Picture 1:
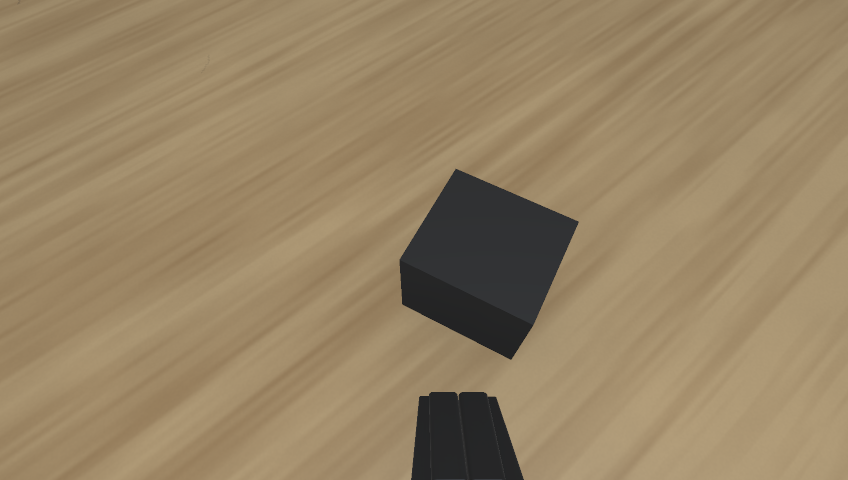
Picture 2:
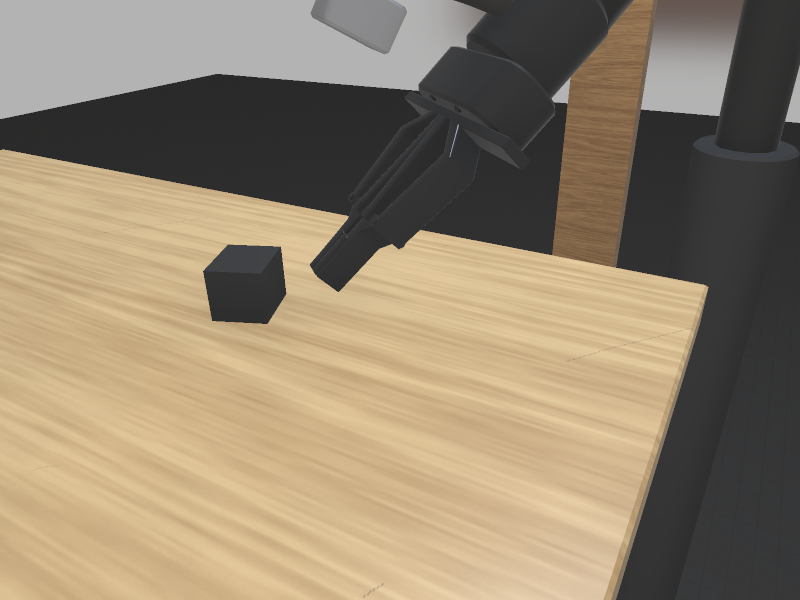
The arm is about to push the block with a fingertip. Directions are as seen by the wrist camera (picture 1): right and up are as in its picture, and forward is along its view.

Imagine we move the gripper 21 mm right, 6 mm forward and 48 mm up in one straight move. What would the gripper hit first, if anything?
The block

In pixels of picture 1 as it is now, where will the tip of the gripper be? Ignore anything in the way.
(536, 231)

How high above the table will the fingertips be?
33 mm

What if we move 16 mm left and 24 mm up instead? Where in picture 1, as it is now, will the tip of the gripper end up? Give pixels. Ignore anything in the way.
(393, 328)
